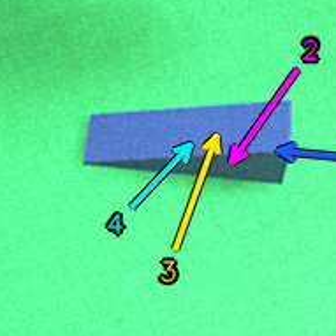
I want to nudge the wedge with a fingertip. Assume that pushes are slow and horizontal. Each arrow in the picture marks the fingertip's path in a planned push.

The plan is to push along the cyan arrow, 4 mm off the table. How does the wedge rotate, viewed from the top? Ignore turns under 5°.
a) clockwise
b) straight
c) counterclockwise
a
